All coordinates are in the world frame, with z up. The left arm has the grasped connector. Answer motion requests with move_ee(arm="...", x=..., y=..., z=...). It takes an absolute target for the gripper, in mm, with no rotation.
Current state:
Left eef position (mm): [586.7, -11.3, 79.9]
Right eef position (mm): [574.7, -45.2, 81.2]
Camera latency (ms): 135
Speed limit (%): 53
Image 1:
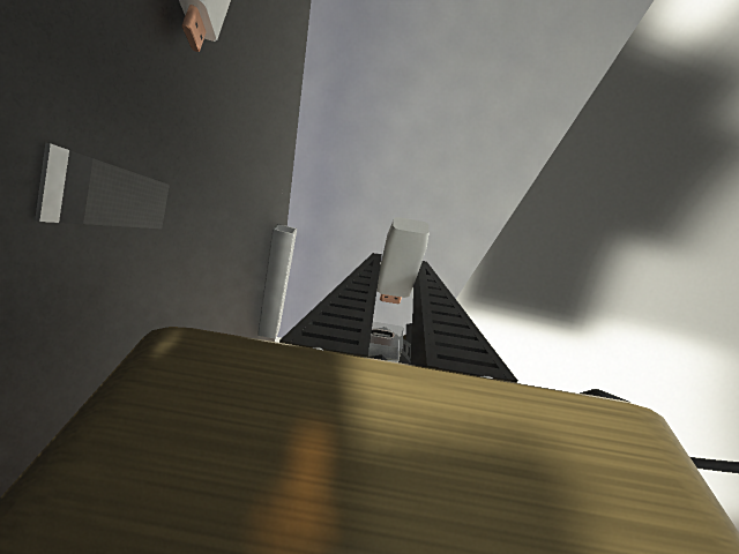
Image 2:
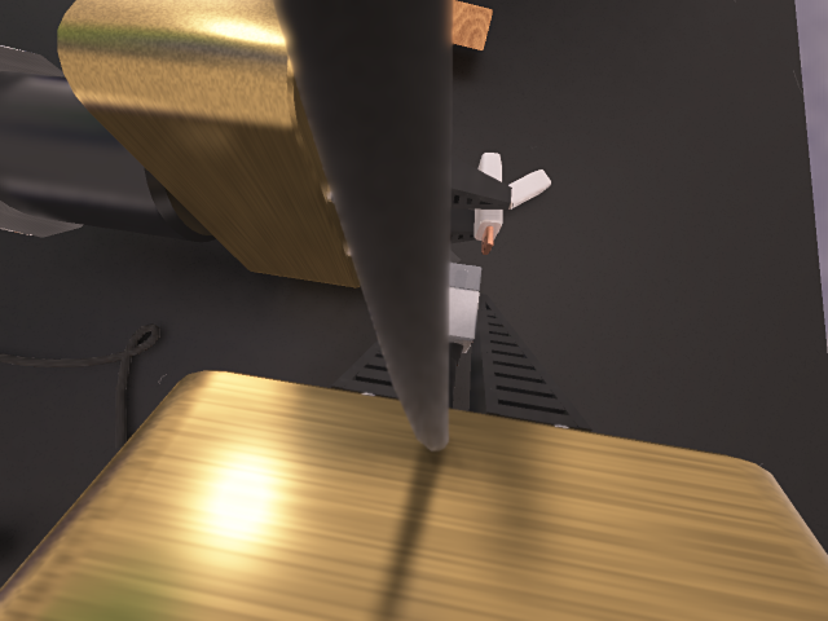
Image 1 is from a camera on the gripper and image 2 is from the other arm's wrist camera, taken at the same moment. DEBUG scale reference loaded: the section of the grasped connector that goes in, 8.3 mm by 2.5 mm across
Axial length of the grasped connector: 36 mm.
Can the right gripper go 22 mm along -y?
move_ee(arm="right", x=574.7, y=-67.2, z=81.2)
